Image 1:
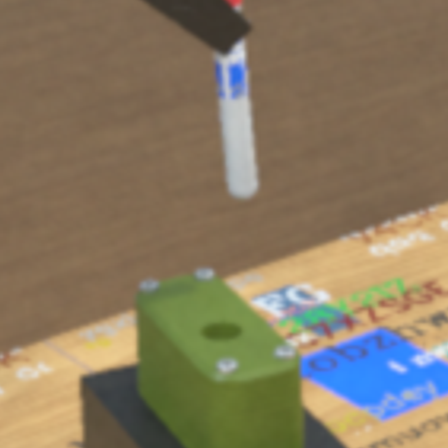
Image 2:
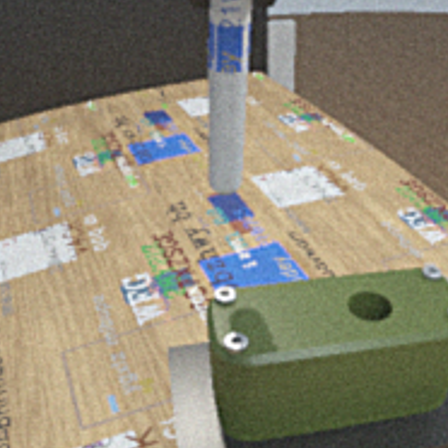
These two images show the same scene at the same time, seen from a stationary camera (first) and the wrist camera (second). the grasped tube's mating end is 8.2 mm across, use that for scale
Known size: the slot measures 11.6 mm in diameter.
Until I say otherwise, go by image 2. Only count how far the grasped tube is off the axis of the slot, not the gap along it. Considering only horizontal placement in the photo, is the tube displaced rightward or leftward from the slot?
It's displaced leftward.
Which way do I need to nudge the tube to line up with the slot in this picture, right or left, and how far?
Right, 37.3 mm
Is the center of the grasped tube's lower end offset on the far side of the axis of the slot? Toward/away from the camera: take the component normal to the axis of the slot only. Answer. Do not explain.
Yes
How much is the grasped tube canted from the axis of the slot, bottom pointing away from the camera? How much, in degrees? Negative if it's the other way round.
+4.0
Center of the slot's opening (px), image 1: [221, 331]
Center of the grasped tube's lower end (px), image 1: [243, 197]
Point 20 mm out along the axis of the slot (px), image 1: [219, 264]
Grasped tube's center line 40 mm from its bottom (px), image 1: [230, 70]
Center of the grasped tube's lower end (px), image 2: [224, 192]
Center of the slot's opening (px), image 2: [370, 306]
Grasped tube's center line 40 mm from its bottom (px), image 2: [229, 35]
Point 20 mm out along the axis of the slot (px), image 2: [380, 240]
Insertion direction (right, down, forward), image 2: [0.00, 0.70, 0.72]
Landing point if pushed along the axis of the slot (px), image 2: [228, 268]
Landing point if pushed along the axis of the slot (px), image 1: [246, 272]
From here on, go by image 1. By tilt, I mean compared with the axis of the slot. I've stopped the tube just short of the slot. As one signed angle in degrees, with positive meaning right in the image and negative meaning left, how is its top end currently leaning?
-3.5°
